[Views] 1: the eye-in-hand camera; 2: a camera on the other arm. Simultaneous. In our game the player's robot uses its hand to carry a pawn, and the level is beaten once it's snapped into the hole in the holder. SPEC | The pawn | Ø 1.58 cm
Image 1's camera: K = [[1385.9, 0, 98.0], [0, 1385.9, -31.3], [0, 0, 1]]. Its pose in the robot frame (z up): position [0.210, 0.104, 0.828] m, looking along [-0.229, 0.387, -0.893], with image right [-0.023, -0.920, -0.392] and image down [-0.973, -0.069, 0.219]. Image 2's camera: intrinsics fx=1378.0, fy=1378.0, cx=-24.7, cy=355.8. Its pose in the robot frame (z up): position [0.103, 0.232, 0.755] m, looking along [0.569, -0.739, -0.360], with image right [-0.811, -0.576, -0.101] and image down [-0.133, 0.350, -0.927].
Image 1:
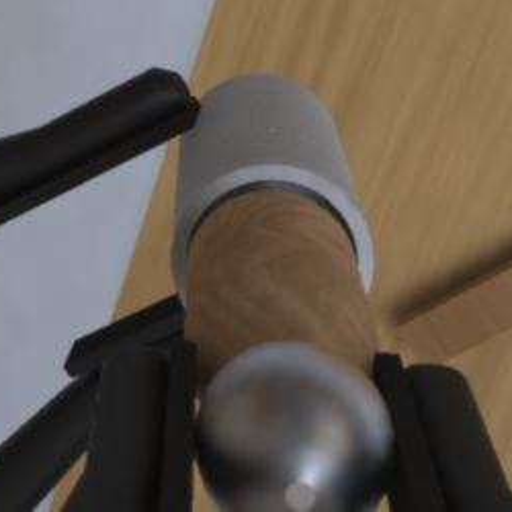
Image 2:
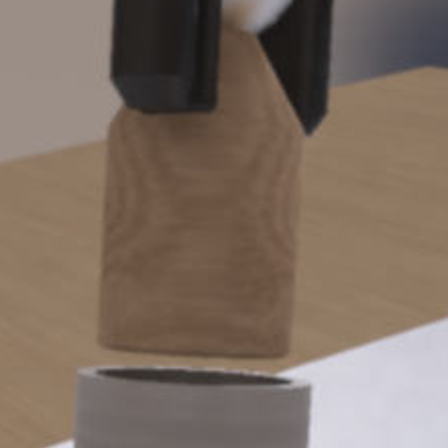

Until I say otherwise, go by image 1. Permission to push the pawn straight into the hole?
Yes. It's lined up and straight, so guide it straight in.
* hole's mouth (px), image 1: (271, 261)
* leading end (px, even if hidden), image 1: (270, 269)
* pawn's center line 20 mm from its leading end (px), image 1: (283, 366)
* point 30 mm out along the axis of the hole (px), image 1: (289, 415)
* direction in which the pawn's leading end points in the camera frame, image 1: [0.07, -0.17, 0.98]
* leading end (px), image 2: (192, 352)
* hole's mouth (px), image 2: (192, 376)
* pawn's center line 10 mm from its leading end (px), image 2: (199, 230)
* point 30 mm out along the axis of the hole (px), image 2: (211, 7)
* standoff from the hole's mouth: 2.0 mm
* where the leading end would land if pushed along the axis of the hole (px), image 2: (191, 376)
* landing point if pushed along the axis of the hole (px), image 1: (269, 261)
